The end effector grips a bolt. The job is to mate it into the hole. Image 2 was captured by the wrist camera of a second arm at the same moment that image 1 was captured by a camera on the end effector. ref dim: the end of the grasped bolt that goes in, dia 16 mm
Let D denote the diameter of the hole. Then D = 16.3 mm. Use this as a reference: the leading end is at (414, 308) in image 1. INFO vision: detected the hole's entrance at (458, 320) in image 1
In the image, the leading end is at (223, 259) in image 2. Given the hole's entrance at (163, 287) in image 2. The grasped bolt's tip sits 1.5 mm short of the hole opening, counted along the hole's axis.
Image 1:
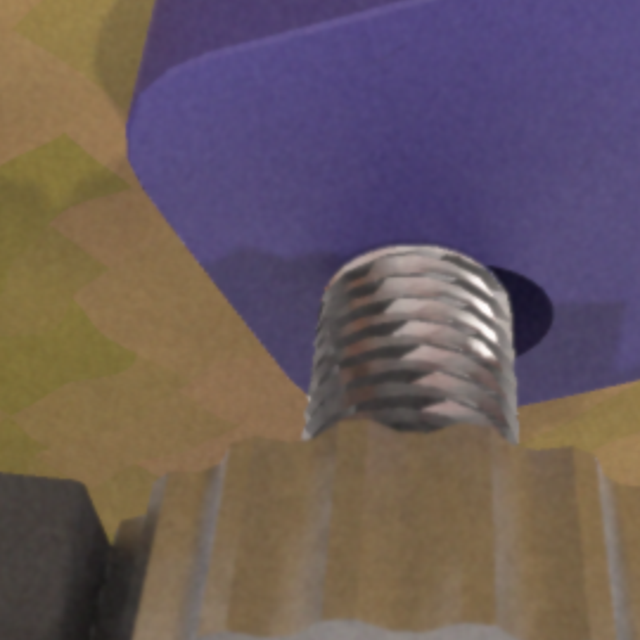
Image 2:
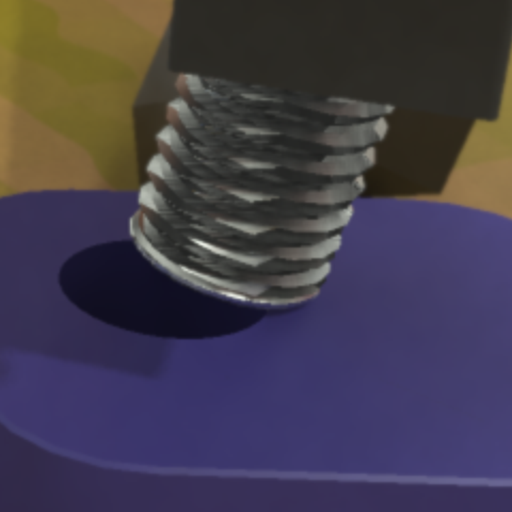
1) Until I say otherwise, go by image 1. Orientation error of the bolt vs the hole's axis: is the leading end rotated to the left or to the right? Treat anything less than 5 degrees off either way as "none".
none

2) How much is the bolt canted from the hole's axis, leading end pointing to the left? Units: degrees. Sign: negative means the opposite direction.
-1.2
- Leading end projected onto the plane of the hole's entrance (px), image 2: (221, 276)
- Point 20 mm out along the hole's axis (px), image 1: (465, 527)
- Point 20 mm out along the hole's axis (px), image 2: (191, 52)

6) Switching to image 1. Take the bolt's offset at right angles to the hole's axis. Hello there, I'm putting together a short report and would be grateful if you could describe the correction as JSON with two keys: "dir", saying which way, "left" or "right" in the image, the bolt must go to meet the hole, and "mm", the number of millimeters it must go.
{"dir": "right", "mm": 4}
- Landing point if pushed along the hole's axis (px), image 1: (414, 293)
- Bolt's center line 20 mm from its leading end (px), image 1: (409, 497)

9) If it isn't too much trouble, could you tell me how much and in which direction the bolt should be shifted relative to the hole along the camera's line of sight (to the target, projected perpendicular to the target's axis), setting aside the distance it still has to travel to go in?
4 mm away from the camera

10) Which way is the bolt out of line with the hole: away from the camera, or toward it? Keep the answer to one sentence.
It is out of line toward the camera.
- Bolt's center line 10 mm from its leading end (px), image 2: (263, 149)

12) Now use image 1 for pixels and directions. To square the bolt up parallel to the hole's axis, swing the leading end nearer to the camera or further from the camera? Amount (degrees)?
Nearer, 11.0 degrees

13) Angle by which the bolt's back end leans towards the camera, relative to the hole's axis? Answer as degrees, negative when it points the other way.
11.0
